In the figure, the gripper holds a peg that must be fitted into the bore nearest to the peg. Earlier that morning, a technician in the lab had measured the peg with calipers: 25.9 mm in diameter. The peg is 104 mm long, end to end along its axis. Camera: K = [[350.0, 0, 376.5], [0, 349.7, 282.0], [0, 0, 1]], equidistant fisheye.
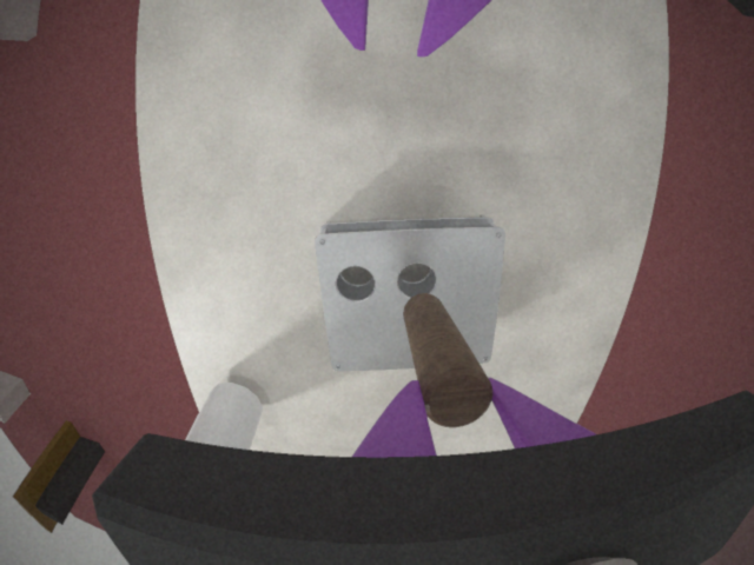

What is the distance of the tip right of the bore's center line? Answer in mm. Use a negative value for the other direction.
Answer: -0.6
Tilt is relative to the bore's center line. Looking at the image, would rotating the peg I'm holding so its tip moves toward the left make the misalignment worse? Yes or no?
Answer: Yes
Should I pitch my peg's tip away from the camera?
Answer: No.
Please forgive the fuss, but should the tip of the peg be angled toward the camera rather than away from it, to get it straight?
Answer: Yes
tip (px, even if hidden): (423, 312)
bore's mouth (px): (417, 281)
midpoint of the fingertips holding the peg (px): (451, 382)
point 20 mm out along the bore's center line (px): (420, 294)
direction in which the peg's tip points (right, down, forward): [0.00, -0.22, 0.97]
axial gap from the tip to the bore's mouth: 39.8 mm
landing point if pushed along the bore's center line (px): (416, 284)
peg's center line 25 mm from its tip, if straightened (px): (428, 334)
